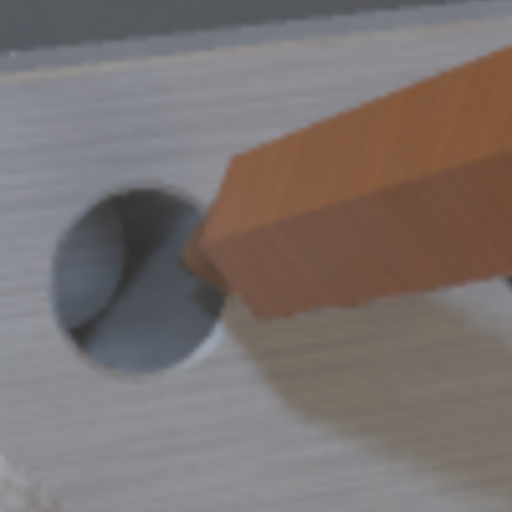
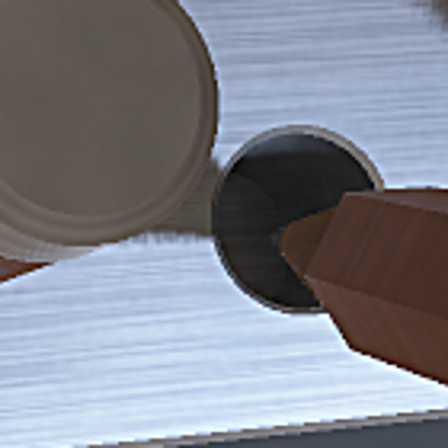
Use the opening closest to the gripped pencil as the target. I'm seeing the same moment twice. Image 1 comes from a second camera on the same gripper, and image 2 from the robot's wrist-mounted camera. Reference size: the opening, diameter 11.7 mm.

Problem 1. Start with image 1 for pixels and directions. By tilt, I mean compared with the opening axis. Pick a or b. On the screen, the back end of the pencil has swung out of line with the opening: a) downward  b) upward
b
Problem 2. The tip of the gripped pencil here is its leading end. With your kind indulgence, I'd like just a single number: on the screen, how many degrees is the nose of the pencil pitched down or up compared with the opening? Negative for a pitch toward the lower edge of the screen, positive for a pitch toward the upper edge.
-9°
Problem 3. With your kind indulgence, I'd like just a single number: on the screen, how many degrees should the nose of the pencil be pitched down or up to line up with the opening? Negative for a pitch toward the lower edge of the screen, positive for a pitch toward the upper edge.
+9°
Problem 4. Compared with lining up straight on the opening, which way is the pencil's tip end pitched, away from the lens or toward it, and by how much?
Away from the lens, 5°
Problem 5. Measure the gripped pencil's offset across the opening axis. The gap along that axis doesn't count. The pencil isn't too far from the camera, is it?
Yes, it is.
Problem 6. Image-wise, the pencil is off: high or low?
High
